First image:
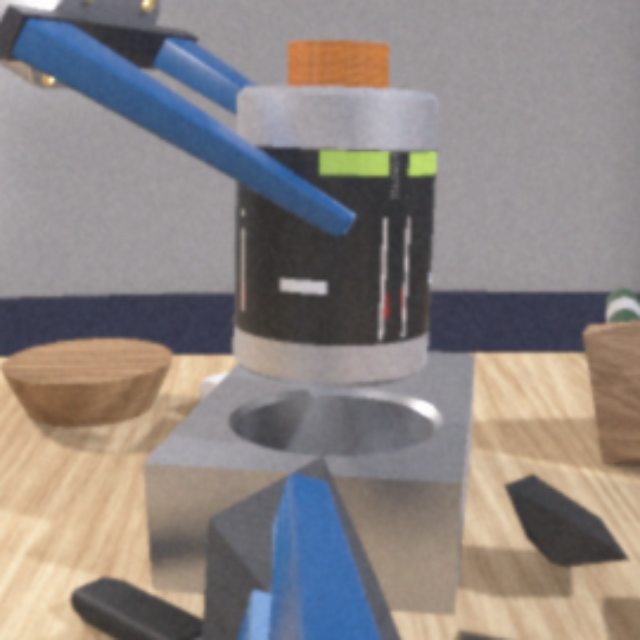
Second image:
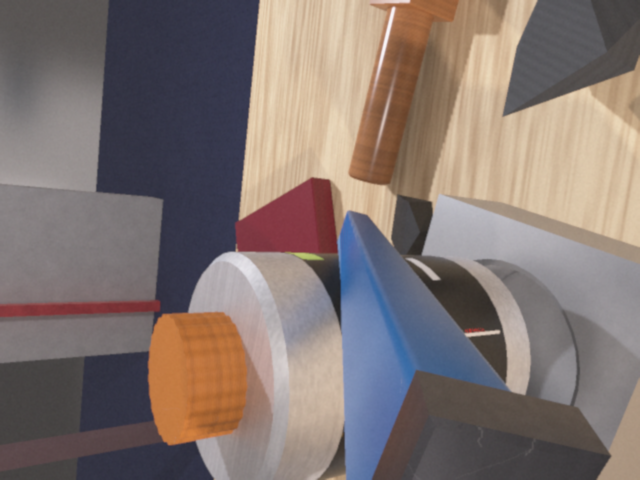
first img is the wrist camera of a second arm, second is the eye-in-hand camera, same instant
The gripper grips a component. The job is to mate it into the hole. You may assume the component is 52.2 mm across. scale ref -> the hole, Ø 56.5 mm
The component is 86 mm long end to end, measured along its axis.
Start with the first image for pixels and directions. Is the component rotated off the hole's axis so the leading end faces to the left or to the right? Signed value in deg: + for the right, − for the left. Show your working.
Leading end at (329, 363)
50 mm back along its center line: (335, 179)
If it were straight, that would be at (329, 179)
The difference has a component of 6.4 px to the right
At about 3.83 px/mm, that's 6.4 / 3.83 = 1.7 mm
Its tail end leans asin(1.7 / 50) = 2° that way, so its leading end points to the left
Final answer: -2
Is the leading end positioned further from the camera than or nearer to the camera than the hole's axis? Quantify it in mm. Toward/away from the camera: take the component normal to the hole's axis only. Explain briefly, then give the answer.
The first image: leading end at (329, 363), hole at (335, 418)
The second image: leading end at (456, 345), hole at (486, 354)
Let g be the gap along the axis, d the offset away from the first image's camera, and s the offset to the right in the first image
s ≈ -1.6 mm
In the first image it looks 14.9 mm out along the axis: 0.95 g + 0.32 d = 14.9
In the second image it looks -3.7 mm across the axis (down is positive): 0.9 d - 0.43 s = -3.7
Solving: g = 17.3 mm, d = -4.9 mm
Final answer: nearer, 4.9 mm
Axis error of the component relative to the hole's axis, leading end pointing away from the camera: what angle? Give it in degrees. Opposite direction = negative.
-1
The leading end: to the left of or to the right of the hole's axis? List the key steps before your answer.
Leading end at (329, 363), hole at (335, 418)
Gap along the axis ≈ 17.3 mm
Pushed straight in, it lands at (329, 424)
Its miss has a component of 5.8 px to the left
Scale that way ≈ 3.58 px/mm
Offset = 5.8 / 3.58 = 1.6 mm
Final answer: left
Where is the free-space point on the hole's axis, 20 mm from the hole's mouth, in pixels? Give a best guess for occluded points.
(335, 349)
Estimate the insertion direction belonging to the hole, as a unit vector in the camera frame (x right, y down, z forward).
[0.01, 0.95, 0.30]
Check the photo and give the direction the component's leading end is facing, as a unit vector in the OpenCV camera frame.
[-0.02, 0.96, 0.29]
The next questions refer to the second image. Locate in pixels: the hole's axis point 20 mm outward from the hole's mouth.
(443, 359)
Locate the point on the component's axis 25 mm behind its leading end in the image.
(391, 352)
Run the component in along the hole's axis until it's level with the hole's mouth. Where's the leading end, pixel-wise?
(493, 341)
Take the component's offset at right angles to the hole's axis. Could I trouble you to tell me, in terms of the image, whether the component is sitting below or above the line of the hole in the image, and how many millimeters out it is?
Above, 3.8 mm
